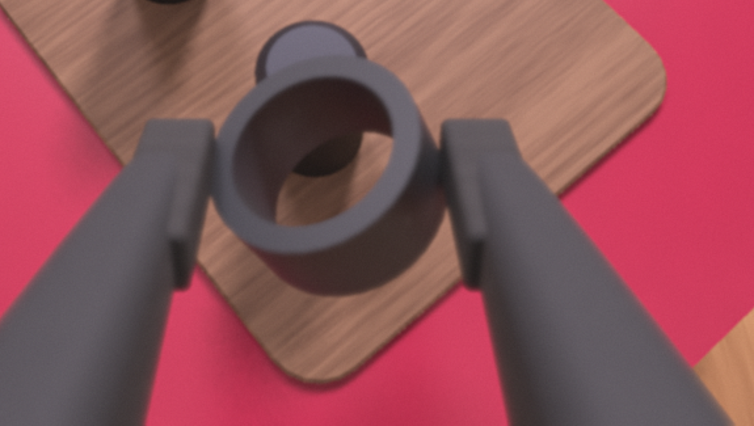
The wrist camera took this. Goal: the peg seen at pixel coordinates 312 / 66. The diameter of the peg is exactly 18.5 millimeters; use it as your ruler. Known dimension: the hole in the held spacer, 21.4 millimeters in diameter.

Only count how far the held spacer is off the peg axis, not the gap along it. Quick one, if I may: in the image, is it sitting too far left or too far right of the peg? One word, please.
right

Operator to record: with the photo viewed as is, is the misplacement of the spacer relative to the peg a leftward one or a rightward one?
Rightward

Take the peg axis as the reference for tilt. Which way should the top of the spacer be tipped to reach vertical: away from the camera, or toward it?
toward

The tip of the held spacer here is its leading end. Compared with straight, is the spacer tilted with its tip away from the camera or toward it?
It's tilted with its tip toward the camera.

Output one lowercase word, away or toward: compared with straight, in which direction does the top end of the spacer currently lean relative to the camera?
away

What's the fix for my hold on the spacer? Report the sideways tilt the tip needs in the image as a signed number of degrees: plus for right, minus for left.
-20.3°

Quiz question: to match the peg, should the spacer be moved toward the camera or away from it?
Away from it

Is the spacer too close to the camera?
Yes.

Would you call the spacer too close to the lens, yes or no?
Yes
